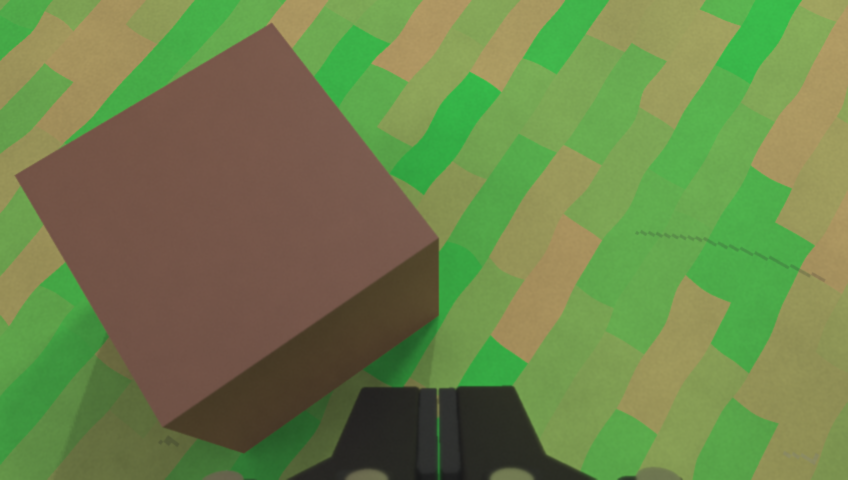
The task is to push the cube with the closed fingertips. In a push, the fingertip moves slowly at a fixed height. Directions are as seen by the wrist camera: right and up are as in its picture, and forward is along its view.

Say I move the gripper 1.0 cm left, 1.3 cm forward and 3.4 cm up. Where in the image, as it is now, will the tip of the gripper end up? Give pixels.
(372, 205)

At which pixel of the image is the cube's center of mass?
(256, 255)

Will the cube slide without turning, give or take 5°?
No

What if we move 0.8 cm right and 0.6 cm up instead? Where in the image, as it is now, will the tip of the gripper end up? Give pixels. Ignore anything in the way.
(492, 399)

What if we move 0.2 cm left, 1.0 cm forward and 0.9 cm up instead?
(423, 366)

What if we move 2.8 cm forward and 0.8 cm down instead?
(435, 444)

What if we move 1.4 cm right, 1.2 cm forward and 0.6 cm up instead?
(527, 385)
